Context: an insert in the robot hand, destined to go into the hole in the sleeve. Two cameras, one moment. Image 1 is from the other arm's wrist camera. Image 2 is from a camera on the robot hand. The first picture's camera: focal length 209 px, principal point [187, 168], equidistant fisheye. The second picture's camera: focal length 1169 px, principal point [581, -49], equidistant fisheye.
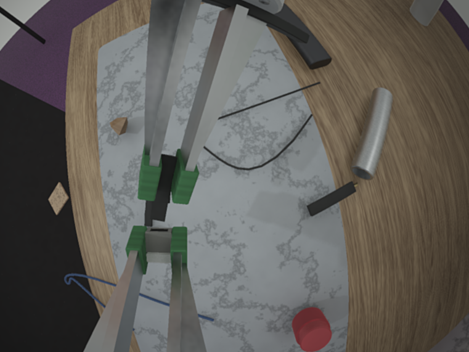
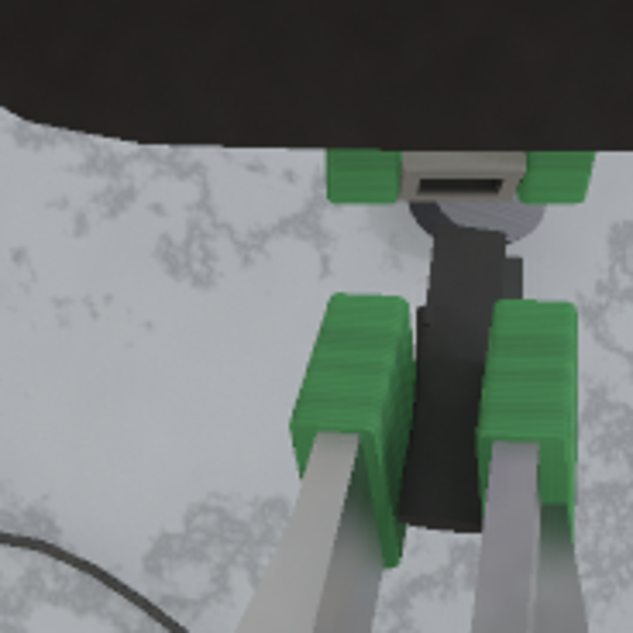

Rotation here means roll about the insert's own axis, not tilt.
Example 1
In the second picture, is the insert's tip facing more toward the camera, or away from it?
away
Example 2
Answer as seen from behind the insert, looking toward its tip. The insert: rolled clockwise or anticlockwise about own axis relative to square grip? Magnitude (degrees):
clockwise, 12°
